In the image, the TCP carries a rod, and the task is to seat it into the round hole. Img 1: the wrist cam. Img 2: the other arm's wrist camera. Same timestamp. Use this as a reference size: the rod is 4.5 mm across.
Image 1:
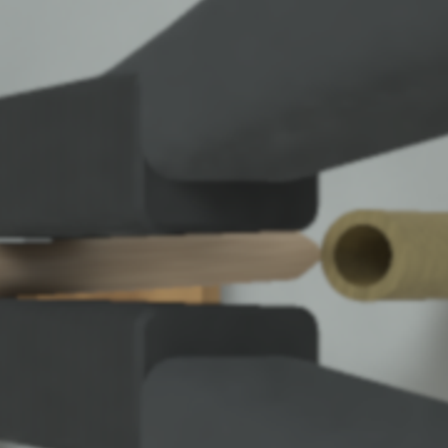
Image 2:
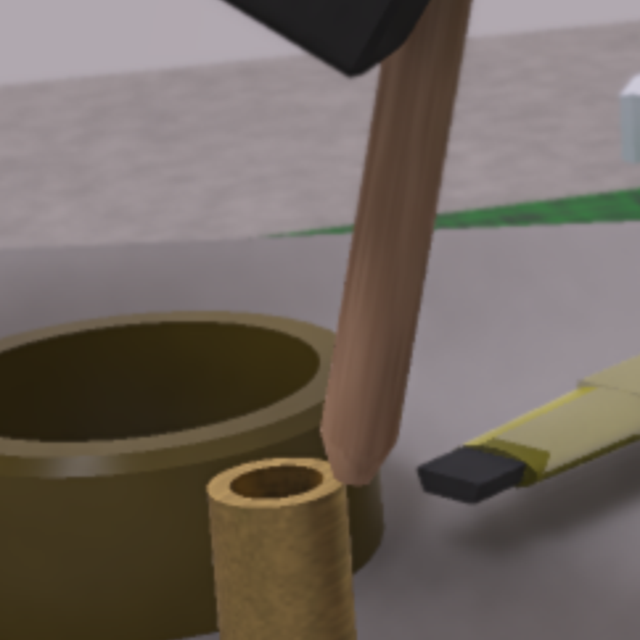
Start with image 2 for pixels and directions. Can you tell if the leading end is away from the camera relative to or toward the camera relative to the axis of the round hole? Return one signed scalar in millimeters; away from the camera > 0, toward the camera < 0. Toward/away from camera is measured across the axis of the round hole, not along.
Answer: -1.6

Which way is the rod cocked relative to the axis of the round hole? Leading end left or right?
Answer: Left

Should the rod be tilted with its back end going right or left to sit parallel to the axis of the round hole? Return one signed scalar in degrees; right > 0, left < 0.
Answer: -12

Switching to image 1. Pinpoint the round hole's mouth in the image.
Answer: (362, 255)

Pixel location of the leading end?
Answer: (311, 253)

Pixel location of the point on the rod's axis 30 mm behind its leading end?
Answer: (51, 267)

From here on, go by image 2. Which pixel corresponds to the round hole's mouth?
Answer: (276, 481)

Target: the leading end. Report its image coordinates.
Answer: (351, 478)

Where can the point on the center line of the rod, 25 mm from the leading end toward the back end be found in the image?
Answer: (421, 60)

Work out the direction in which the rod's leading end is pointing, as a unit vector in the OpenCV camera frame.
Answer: [-0.19, 0.96, 0.21]

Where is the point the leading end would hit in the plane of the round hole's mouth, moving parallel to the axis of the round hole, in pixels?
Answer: (352, 484)

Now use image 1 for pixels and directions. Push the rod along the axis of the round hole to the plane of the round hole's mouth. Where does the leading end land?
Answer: (313, 253)
